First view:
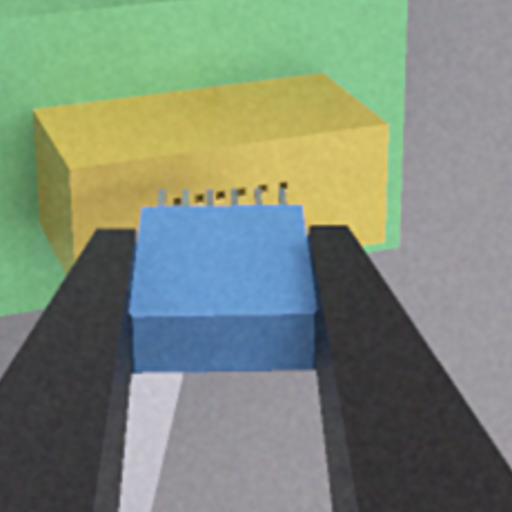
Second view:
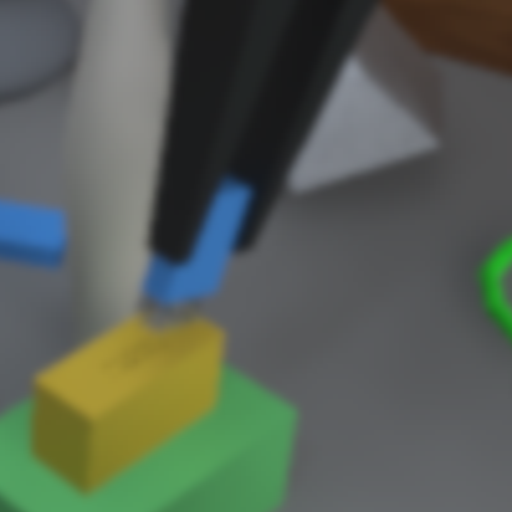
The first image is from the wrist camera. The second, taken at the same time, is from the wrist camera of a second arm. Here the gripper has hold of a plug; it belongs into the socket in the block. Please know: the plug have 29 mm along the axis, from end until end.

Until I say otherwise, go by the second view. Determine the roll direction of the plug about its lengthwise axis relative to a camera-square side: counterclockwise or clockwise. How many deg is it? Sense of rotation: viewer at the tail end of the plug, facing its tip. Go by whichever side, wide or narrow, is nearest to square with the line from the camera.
31.5 degrees clockwise

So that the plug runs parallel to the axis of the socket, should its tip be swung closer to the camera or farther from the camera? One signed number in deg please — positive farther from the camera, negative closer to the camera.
+14.9

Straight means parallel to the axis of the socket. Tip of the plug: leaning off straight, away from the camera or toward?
Toward

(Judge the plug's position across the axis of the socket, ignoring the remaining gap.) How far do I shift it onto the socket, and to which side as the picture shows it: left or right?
5.7 mm to the left

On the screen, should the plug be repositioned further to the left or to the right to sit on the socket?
It should be repositioned further to the left.

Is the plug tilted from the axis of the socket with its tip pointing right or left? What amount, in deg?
11.3 degrees left

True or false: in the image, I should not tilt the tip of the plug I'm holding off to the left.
True
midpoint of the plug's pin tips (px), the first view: [222, 202]
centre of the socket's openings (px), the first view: [231, 204]
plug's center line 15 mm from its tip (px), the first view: [222, 267]
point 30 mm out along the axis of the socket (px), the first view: [335, 328]
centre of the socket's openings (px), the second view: [134, 354]
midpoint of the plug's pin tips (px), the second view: [167, 324]
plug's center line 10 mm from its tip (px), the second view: [182, 277]
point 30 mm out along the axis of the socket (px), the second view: [146, 228]
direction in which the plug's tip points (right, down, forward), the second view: [-0.25, 0.91, 0.32]
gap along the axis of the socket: 8.0 mm
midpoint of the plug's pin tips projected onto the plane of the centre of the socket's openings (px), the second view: [164, 356]
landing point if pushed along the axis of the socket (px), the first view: [198, 175]
